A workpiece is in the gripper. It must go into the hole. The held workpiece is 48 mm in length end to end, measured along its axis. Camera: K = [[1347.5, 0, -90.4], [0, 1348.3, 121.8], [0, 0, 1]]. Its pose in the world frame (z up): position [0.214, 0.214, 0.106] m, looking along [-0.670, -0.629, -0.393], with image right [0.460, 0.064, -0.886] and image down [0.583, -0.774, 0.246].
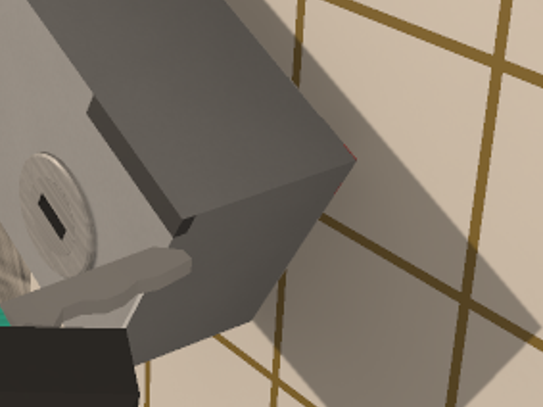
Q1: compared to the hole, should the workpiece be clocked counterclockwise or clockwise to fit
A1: clockwise

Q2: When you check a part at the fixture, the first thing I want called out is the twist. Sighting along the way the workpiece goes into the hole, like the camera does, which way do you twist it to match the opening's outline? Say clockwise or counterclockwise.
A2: clockwise

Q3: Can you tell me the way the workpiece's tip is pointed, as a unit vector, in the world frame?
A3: [0.04, 0.07, -1.00]

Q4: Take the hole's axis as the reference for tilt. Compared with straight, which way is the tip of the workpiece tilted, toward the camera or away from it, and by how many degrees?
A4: Toward the camera, 5°

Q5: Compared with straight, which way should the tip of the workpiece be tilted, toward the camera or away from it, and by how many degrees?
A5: Away from the camera, 5°

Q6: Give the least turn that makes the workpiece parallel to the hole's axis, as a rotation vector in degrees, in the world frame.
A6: [-4, 2, 0]

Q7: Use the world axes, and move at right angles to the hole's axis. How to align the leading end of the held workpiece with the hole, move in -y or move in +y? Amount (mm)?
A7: -y, 20.8 mm

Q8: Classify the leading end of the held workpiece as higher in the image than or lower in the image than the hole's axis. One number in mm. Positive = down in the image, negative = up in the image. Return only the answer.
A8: 12.4

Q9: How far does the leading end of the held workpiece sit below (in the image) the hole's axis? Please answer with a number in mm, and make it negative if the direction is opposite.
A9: 12.4

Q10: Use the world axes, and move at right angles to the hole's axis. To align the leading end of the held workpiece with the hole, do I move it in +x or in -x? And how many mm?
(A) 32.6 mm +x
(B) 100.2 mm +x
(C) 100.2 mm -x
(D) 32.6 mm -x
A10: D

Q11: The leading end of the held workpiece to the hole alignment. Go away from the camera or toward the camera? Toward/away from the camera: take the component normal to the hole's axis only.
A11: away

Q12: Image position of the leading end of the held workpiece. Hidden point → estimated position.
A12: (186, 261)

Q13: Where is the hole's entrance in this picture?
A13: (52, 216)

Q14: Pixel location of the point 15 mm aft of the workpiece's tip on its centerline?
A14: (90, 297)

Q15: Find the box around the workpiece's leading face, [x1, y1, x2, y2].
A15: [181, 249, 191, 272]

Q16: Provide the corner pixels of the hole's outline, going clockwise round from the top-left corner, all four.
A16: (42, 192), (66, 230), (61, 241), (37, 203)

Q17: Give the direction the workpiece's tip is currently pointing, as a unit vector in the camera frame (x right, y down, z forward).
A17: [0.90, -0.28, 0.32]

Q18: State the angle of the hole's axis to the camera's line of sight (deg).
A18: 62 degrees

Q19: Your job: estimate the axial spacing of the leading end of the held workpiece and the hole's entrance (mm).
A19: 2.3 mm

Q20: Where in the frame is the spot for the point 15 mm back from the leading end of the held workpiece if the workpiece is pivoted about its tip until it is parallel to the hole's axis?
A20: (93, 294)

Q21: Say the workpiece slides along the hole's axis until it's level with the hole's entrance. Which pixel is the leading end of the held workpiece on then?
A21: (200, 256)

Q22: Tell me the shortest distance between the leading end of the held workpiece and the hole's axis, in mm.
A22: 38.7 mm
